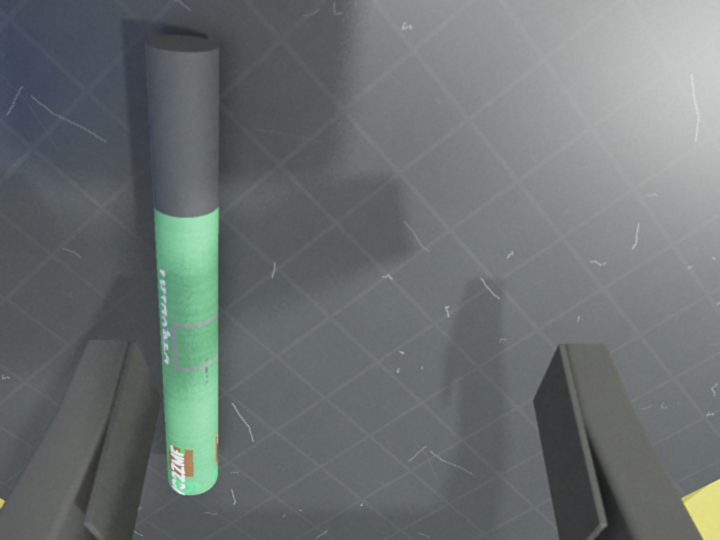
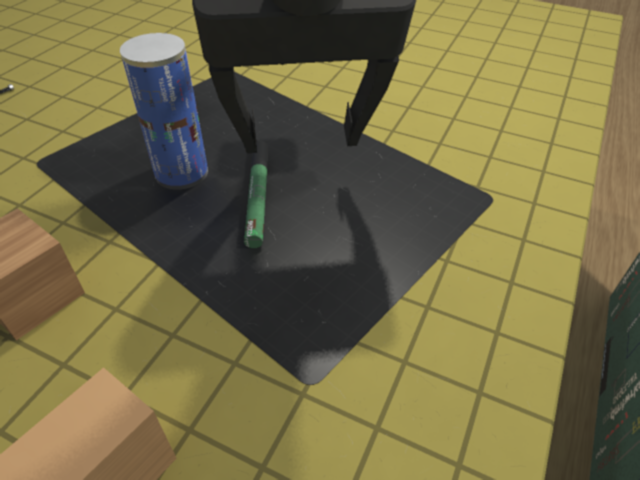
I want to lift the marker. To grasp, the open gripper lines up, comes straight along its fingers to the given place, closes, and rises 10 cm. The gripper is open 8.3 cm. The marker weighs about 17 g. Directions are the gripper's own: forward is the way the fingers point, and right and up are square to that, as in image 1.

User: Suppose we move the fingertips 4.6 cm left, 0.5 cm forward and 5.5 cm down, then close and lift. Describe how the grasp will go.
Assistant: The fingers miss it, and close on air.

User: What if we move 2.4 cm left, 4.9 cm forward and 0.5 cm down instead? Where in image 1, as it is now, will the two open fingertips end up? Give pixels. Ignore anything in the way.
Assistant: (100, 218) and (416, 221)

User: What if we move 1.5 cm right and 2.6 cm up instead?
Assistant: (203, 297) and (662, 300)

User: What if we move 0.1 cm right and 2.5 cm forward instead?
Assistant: (173, 277) and (527, 280)

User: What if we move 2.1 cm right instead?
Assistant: (252, 371) and (645, 373)

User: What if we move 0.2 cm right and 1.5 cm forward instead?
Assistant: (173, 311) and (542, 314)

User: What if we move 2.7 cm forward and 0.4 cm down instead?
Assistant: (175, 282) and (520, 285)

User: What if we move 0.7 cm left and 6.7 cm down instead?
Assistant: (177, 490) and (464, 491)
